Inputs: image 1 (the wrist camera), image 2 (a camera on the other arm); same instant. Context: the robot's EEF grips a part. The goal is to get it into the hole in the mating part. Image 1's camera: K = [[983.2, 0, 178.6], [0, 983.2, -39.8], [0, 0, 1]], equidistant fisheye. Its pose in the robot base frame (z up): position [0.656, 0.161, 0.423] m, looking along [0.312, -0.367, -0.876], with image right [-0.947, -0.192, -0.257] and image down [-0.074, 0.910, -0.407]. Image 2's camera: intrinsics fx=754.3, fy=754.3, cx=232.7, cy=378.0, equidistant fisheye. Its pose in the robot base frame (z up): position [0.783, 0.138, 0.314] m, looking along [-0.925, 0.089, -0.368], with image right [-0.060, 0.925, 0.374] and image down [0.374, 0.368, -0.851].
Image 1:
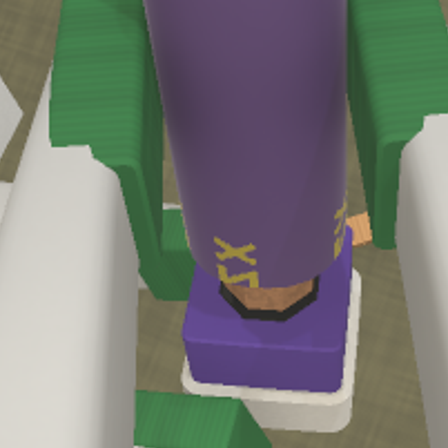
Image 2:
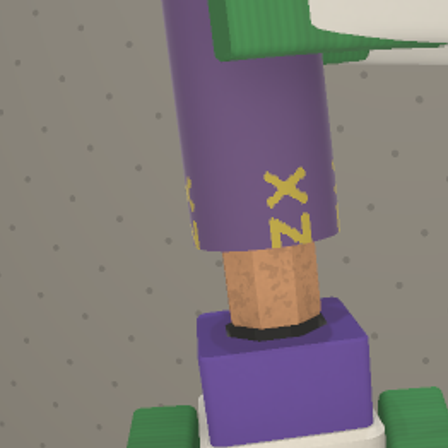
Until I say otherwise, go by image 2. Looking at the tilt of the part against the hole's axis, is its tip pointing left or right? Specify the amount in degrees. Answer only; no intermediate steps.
0°

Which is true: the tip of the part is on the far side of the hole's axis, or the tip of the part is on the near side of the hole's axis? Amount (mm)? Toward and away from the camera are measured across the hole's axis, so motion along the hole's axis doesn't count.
0.1 mm to the far side

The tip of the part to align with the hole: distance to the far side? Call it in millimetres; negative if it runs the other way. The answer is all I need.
-0.1
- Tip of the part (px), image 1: (270, 275)
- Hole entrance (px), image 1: (270, 279)
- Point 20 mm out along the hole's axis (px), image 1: (262, 191)
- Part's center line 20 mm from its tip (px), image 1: (262, 185)
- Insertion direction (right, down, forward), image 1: [0.11, 0.80, 0.59]
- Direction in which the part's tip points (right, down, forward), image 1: [0.12, 0.80, 0.59]
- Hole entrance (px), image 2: (275, 324)
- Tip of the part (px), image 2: (274, 315)
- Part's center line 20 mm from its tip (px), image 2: (258, 172)
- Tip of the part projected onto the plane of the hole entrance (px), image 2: (275, 323)
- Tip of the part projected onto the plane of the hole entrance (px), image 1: (270, 280)

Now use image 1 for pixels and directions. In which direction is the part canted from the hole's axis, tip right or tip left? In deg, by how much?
0°
